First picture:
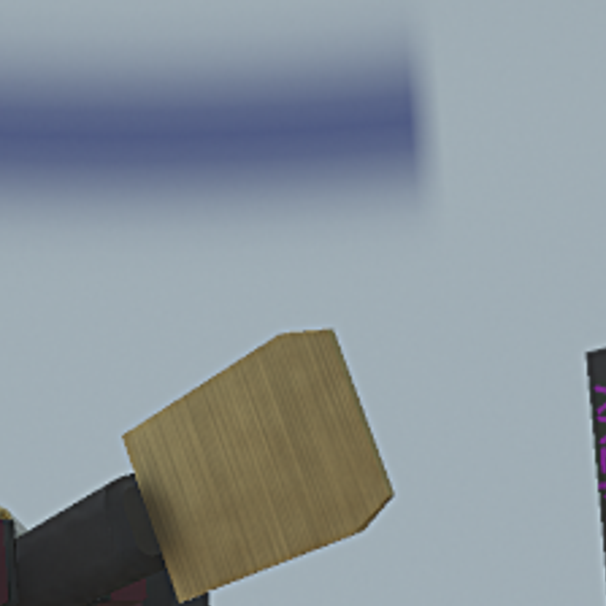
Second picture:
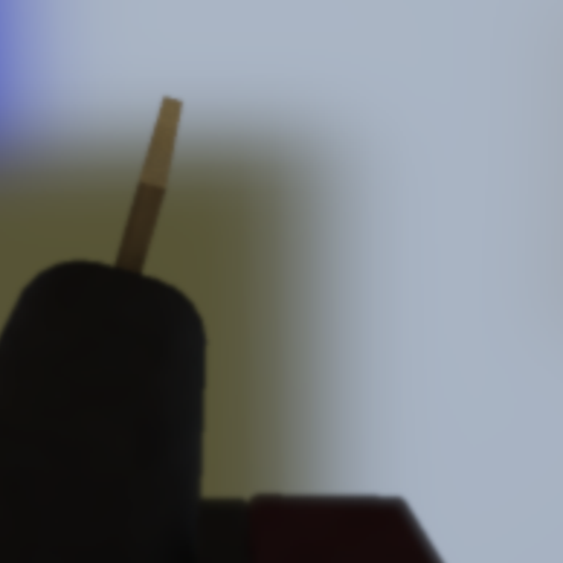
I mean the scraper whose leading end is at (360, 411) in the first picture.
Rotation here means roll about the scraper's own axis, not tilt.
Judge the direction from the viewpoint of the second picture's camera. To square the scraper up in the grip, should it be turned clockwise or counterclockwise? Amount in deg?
15.3° counterclockwise
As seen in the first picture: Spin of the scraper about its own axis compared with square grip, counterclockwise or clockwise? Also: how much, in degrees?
15.3° counterclockwise
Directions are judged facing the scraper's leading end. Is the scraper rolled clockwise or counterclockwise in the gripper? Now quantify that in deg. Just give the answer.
15.3° counterclockwise
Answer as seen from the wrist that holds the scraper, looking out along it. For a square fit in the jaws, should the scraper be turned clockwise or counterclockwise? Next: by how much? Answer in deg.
15.3° counterclockwise
